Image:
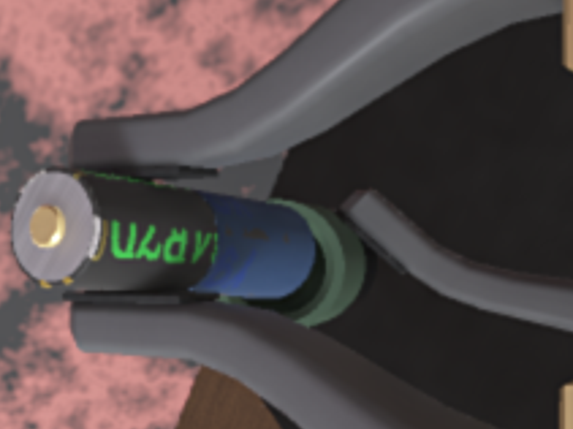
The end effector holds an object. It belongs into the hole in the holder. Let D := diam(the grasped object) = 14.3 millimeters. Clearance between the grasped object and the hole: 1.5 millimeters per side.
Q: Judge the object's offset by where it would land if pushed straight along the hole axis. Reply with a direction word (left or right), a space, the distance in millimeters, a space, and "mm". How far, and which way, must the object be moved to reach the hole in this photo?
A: left 6.4 mm
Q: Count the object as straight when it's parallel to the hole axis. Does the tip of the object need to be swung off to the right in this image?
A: No.
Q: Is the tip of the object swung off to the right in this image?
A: Yes.
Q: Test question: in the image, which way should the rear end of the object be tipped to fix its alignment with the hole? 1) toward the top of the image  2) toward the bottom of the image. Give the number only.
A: 2
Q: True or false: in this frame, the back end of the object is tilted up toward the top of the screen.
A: True
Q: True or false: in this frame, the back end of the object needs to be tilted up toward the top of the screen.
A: False
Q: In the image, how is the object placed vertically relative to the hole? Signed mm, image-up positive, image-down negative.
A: +3.2 mm
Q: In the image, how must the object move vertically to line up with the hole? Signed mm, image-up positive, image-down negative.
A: -3.2 mm
